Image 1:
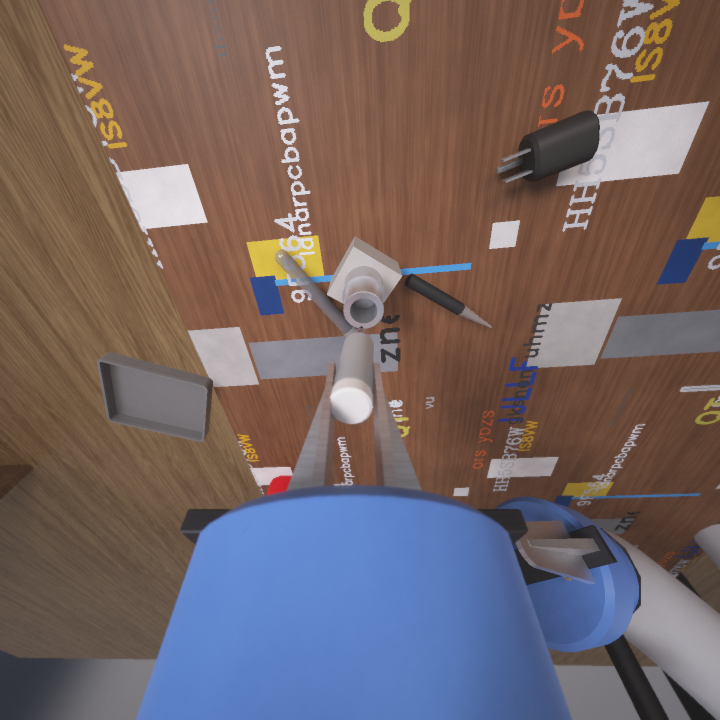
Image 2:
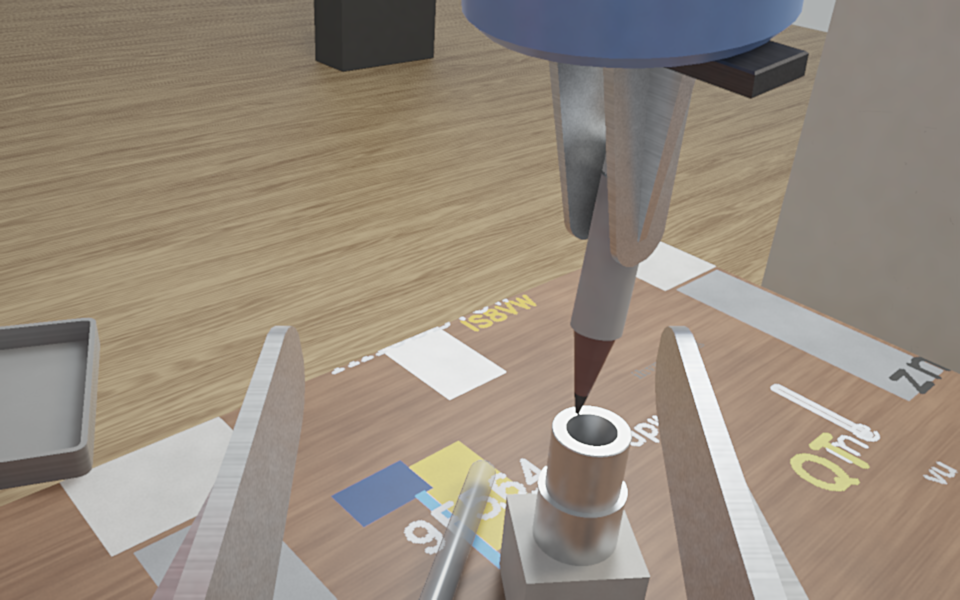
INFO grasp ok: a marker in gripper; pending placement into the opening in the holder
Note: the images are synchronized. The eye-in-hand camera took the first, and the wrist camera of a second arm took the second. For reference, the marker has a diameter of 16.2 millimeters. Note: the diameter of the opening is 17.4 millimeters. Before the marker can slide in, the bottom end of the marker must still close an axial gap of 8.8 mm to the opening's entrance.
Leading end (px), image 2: [577, 413]
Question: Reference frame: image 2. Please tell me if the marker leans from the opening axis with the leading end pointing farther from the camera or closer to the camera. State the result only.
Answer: Closer
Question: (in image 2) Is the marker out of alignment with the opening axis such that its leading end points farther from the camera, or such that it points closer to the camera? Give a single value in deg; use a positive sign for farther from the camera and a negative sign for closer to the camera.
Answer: -8
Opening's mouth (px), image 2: [591, 429]
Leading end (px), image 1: [361, 327]
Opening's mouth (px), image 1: [363, 311]
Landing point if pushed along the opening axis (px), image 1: [361, 320]
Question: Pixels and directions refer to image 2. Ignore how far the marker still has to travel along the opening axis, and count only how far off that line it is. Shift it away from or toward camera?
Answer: Away
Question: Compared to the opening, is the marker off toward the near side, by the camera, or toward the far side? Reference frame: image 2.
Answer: Toward the near side, 4.5 mm.
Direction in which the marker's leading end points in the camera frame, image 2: [-0.15, 0.91, 0.38]
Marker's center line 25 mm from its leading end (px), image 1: [359, 342]
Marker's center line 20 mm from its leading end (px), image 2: [589, 357]
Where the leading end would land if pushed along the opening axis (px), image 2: [573, 435]
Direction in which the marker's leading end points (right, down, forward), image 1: [0.07, -0.42, 0.91]
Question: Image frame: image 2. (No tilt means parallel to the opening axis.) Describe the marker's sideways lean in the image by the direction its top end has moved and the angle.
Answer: Right, 3°
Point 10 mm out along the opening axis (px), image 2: [596, 404]
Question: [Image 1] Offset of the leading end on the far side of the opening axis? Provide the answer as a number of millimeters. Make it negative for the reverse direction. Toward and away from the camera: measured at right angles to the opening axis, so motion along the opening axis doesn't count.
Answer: 7.0
